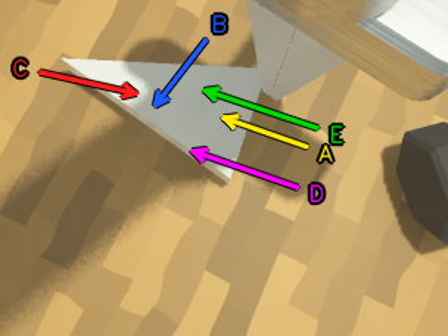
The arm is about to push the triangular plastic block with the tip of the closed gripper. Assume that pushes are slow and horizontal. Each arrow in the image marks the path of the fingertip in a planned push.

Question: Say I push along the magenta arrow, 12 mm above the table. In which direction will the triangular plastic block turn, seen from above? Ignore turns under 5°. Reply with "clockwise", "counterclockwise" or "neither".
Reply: clockwise
